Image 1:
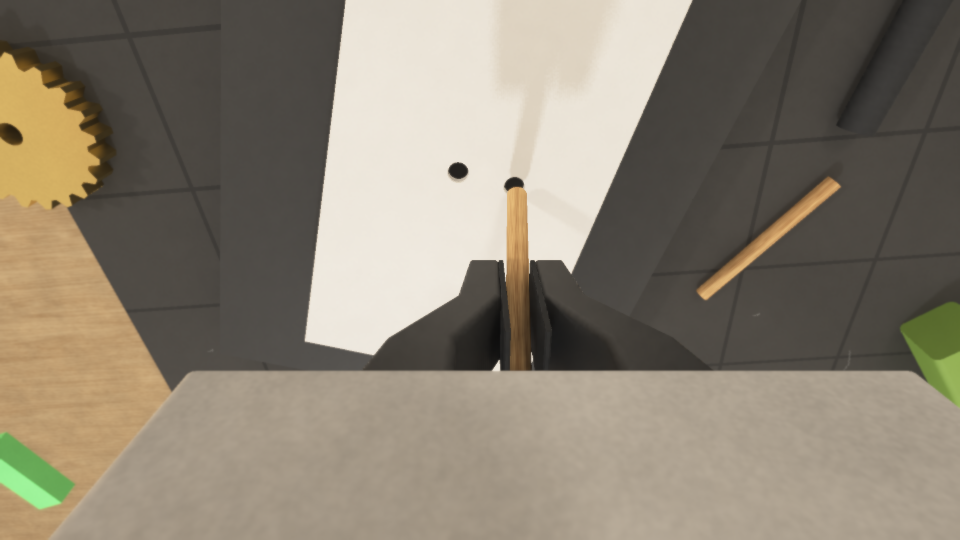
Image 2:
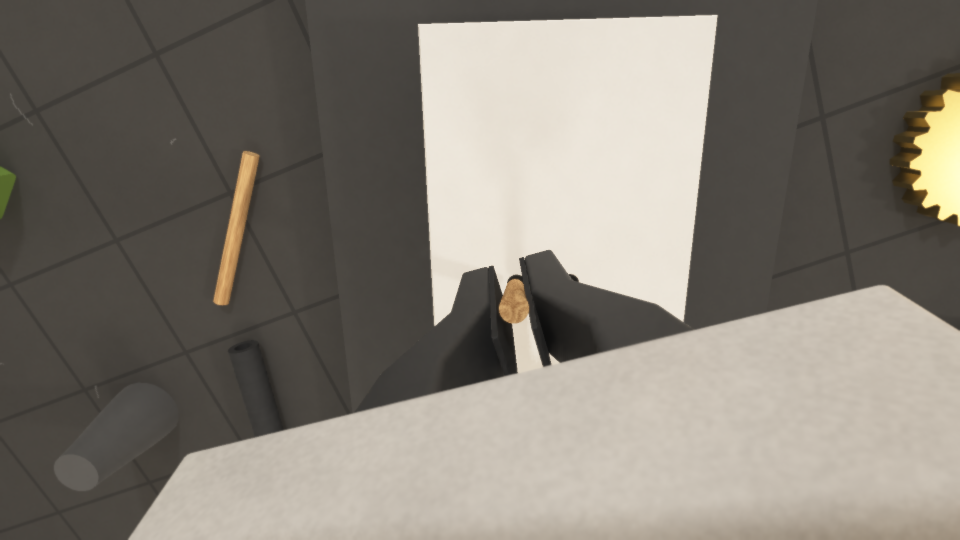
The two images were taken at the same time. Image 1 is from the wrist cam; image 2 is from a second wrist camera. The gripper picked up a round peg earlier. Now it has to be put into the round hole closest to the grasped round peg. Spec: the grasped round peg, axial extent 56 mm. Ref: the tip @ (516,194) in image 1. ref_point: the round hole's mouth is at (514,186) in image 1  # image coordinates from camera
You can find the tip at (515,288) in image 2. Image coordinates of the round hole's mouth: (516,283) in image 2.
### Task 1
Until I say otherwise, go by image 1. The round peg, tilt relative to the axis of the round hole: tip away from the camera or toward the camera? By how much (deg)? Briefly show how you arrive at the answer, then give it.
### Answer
Tip at (516,194)
50 mm back along its center line: (518,364)
If it were straight, that would be at (535,312)
The difference has a component of 56.4 px away from the camera
At about 4.17 px/mm, that's 56.4 / 4.17 = 13.5 mm
Its rear end leans asin(13.5 / 50) = 16° that way, so its tip points toward the camera
Answer: Toward, 16°
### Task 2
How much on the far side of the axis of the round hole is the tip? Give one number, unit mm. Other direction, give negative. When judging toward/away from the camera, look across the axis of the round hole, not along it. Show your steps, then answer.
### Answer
Image 1: tip at (516,194), round hole at (514,186)
Image 2: tip at (515,288), round hole at (516,283)
Let g be the gap along the axis, d the offset away from image 1's camera, and s the offset to the right in image 1
s ≈ 0.4 mm
In image 1 it looks 2.1 mm out along the axis: 0.4 g + 0.92 d = 2.1
In image 2 it looks 1.2 mm out along the axis: 0.34 g - 0.88 d + 0.32 s = 1.2
Solving: g = 4.3 mm, d = 0.4 mm
Answer: 0.4
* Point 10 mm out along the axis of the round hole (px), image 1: (516,203)
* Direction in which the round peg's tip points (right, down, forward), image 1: [0.04, -0.75, 0.65]
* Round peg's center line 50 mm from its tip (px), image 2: (514,305)
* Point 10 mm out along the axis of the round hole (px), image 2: (517,296)
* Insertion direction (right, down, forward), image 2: [0.04, -0.31, 0.95]
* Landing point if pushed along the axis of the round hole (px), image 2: (514,283)
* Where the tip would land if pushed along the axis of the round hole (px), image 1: (515,188)
